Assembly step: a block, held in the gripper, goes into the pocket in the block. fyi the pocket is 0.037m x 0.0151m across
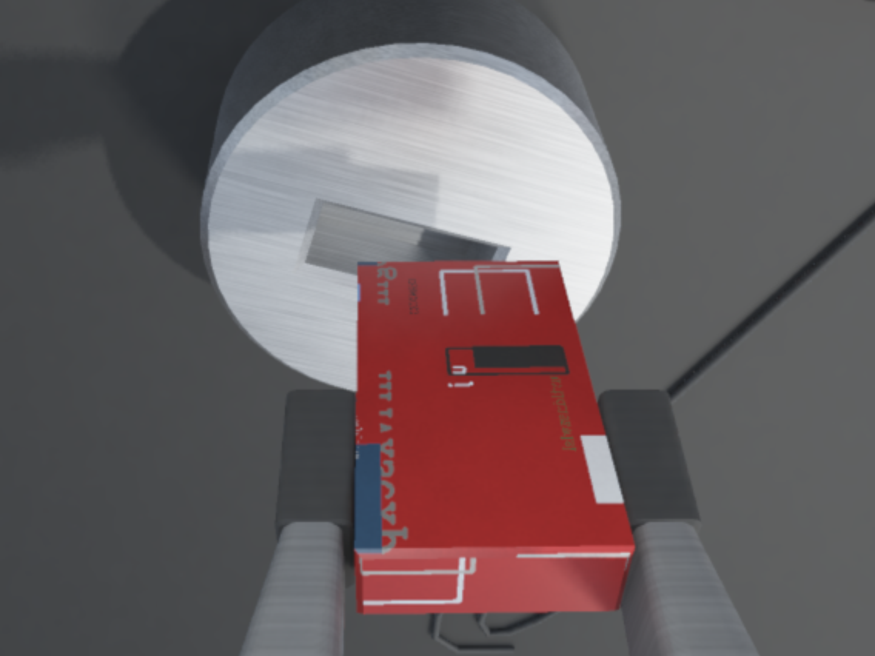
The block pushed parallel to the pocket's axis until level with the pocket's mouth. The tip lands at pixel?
(446, 208)
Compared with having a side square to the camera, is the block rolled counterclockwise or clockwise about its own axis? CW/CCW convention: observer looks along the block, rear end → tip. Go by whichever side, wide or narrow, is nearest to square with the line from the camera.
clockwise
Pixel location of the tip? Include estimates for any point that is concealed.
(456, 288)
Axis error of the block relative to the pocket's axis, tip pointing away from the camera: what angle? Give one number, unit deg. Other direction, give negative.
2.8
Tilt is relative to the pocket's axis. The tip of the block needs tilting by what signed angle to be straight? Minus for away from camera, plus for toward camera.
+2.8°
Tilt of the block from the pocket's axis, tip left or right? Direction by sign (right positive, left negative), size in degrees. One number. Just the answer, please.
0.4
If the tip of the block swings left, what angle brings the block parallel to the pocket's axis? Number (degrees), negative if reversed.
0.4
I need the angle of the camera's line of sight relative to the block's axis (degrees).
35.0
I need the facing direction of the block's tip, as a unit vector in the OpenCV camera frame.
[-0.01, -0.65, 0.76]
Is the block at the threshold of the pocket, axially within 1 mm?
no
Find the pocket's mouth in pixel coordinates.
(401, 261)
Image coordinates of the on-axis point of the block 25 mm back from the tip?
(467, 379)
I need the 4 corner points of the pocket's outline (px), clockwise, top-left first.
(323, 208), (499, 252), (472, 308), (304, 269)
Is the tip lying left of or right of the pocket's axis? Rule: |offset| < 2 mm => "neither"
right
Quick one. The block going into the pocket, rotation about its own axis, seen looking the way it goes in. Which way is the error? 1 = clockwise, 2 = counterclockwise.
2
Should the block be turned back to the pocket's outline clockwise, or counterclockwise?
clockwise
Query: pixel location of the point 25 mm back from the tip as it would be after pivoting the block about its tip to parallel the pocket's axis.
(468, 384)
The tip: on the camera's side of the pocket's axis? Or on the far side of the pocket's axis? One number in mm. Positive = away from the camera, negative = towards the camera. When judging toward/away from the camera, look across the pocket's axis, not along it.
-11.3
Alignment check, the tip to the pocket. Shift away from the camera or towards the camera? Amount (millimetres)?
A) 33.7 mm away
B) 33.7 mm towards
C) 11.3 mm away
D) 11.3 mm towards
C
